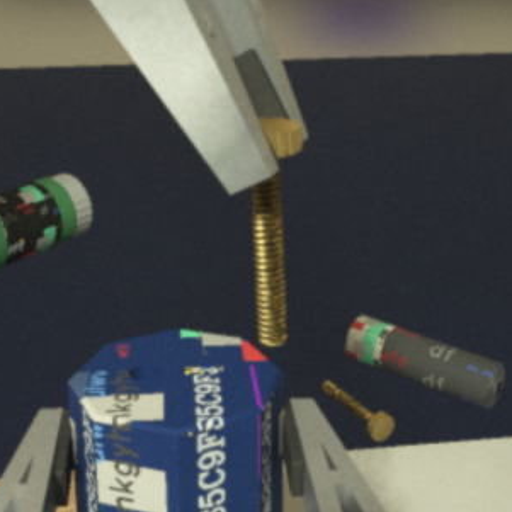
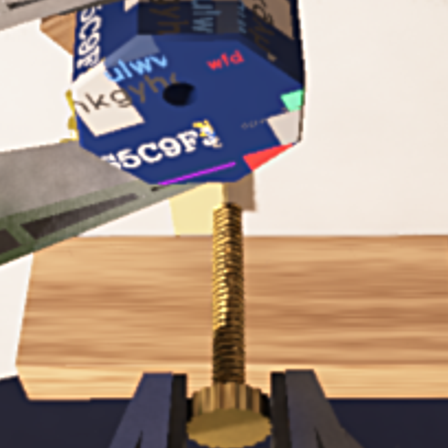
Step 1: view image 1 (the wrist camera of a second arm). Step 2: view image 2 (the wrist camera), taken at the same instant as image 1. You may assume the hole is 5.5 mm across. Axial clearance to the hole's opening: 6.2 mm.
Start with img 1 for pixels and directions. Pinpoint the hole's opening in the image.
[144, 372]
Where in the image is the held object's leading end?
[272, 340]
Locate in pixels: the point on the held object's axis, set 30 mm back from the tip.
[265, 174]
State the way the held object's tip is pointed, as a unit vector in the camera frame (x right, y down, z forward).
[0.06, 0.95, 0.29]
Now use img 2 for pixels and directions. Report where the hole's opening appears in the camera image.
[180, 94]
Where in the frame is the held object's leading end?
[227, 210]
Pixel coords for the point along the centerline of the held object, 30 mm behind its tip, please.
[228, 377]
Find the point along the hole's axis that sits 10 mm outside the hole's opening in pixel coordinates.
[181, 146]
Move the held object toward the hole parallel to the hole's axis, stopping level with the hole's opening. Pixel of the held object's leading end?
[226, 179]
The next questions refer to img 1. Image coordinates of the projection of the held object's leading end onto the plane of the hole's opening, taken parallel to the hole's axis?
[272, 372]
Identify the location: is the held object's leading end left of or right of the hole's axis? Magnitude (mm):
right, 22.4 mm
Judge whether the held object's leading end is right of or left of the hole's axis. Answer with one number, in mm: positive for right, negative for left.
22.4
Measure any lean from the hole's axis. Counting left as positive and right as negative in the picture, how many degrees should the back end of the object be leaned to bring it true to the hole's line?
-2°
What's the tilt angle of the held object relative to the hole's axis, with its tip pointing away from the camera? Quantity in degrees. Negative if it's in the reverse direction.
1
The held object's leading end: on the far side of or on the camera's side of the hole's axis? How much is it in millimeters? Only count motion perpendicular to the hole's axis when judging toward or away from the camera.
camera's side, 0.8 mm
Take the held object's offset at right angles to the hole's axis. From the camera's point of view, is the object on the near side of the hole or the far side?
The near side.
